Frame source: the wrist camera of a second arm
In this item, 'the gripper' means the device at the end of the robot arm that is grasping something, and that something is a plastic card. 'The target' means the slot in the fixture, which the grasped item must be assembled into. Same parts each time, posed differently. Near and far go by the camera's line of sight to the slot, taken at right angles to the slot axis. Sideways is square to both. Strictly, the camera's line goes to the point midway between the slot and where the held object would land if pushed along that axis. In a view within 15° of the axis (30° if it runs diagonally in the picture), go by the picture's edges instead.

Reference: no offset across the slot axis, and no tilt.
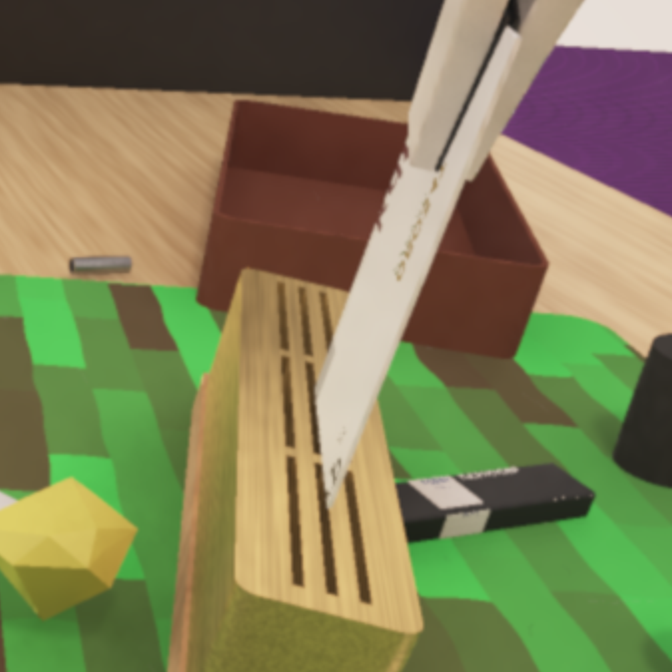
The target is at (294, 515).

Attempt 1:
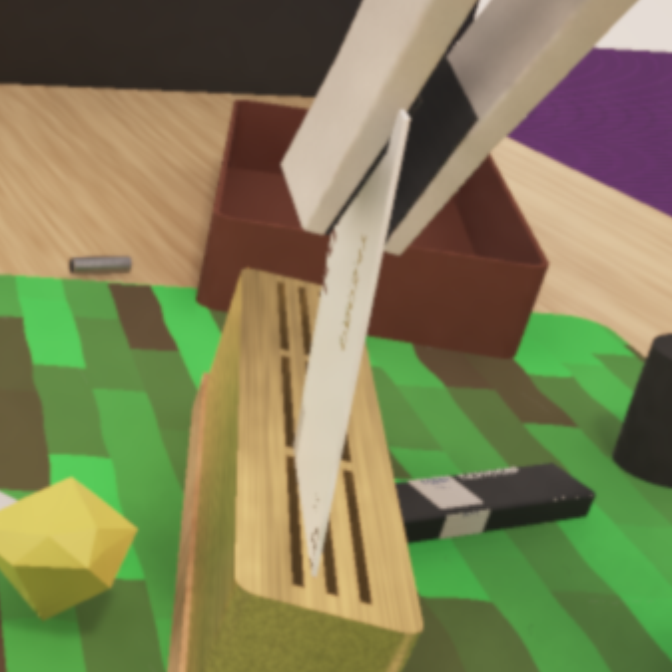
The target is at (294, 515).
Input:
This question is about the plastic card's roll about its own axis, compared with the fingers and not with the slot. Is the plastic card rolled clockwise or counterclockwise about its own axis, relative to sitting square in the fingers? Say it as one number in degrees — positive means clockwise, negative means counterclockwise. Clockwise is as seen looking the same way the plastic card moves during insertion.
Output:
19

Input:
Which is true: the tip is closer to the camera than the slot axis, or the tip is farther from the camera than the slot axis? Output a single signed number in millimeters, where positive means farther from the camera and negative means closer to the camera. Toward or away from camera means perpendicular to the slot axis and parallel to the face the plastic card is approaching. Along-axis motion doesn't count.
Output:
-5.1

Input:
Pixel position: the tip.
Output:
(303, 507)

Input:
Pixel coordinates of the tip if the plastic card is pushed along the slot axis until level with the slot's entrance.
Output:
(295, 528)

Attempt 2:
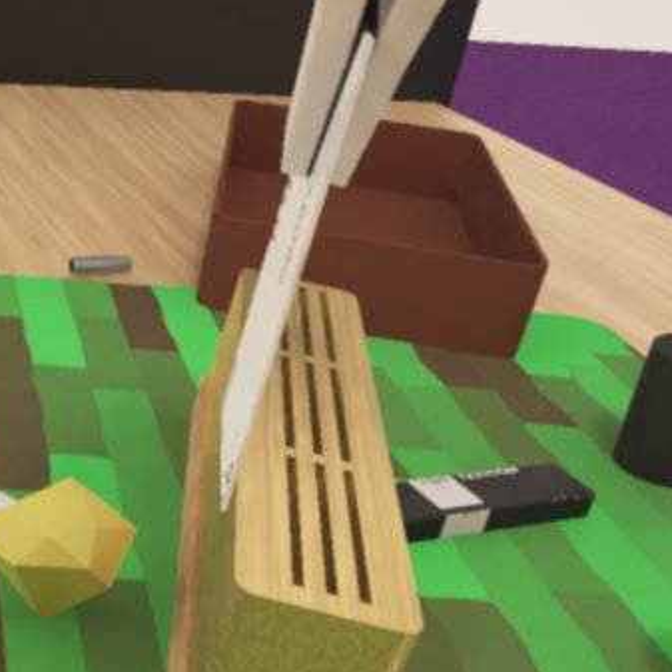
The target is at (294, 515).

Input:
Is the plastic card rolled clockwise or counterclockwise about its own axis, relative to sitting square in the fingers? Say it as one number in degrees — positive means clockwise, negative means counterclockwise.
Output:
0

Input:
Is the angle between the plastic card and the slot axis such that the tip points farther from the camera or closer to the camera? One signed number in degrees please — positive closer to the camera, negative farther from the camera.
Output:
2

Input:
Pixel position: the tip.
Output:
(223, 452)

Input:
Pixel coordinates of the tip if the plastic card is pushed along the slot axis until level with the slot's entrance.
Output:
(207, 500)

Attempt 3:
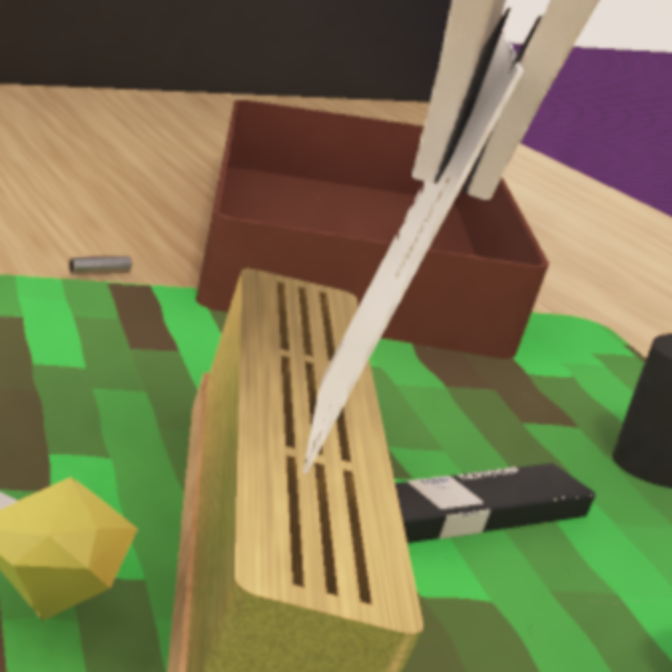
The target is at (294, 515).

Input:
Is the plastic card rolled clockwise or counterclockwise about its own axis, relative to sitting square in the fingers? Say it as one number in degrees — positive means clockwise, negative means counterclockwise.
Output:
-9

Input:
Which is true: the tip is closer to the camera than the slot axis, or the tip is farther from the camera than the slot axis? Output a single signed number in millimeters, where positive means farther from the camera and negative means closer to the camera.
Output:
25.6

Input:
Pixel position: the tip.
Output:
(314, 423)

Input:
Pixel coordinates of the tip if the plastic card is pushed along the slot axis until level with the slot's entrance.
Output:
(299, 462)

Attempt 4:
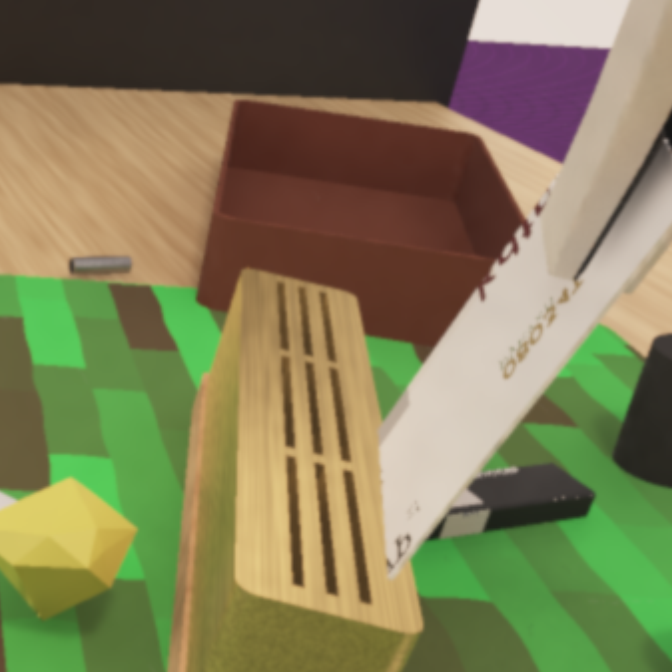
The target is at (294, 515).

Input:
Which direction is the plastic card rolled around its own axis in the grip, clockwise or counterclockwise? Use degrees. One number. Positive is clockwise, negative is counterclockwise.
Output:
1

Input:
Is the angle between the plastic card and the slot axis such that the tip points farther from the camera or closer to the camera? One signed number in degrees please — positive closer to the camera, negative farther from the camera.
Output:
-4

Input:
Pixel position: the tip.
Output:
(384, 499)

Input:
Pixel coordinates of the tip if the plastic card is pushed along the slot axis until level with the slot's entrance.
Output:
(368, 536)

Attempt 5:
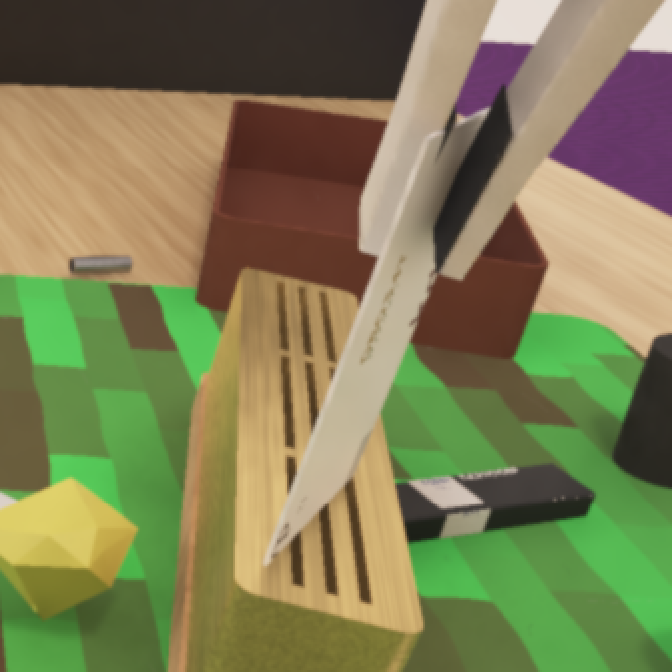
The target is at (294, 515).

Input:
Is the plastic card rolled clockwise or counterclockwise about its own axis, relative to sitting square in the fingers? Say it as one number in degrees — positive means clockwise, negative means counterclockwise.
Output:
23

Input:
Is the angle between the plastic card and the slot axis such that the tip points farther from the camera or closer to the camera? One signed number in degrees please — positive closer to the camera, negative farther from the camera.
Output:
0

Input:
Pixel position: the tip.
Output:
(311, 516)

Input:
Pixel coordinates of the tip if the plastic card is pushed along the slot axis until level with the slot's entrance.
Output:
(309, 521)

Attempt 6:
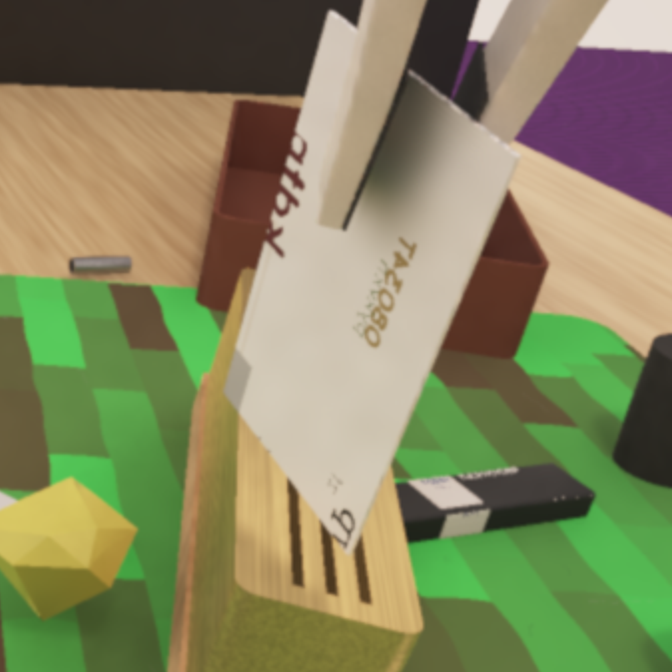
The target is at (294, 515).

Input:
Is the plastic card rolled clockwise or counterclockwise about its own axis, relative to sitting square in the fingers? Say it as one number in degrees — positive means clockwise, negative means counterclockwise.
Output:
-32

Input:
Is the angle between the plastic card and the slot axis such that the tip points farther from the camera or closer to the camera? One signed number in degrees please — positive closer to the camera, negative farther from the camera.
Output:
-12

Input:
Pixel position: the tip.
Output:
(282, 468)

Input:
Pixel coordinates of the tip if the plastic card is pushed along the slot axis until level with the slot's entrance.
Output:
(268, 507)

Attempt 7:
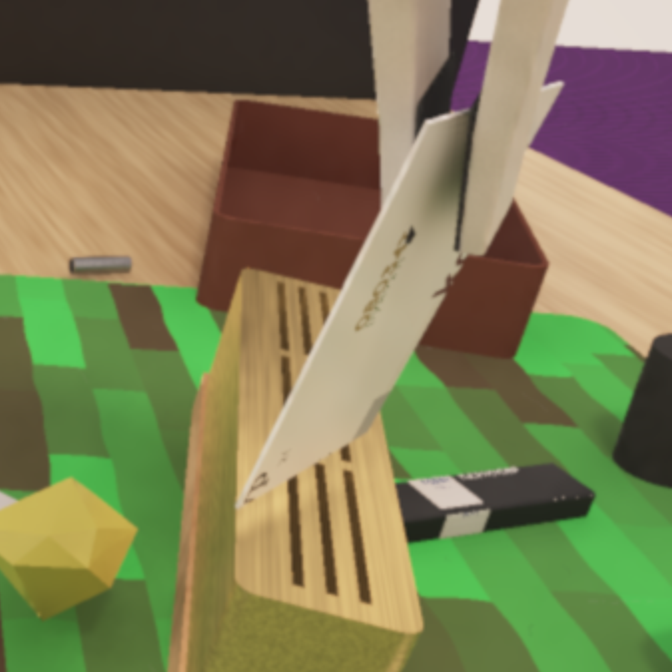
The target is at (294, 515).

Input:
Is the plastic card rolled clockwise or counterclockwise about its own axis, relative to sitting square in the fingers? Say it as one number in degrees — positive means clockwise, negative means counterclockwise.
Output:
12

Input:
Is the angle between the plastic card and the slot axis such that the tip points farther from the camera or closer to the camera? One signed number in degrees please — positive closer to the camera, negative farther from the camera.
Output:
-7

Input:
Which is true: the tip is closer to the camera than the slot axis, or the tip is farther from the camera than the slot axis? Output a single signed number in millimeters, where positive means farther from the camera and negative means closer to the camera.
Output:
11.9

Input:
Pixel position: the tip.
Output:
(304, 467)

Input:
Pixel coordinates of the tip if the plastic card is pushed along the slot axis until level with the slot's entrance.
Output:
(296, 489)
